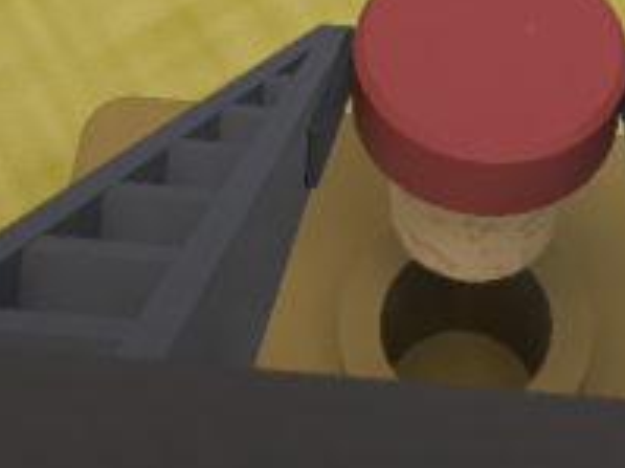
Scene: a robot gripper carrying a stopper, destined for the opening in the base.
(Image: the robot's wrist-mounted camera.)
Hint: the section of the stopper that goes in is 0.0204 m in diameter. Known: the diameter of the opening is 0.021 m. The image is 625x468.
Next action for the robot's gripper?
Swing the stopper's back end 8° towards the camera, pivoting on its lower end. Move the stopper 4.5 mm towards the camera. Then push it straight in.
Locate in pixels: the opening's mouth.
(466, 323)
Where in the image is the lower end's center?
(473, 207)
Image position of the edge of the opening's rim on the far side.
(472, 241)
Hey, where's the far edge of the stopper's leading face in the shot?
(478, 138)
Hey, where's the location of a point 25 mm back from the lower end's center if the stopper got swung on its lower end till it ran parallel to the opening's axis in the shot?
(481, 95)
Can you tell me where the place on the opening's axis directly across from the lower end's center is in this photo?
(471, 244)
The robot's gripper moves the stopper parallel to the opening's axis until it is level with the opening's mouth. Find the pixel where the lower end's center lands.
(467, 287)
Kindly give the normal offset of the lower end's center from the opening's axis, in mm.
4.5 mm
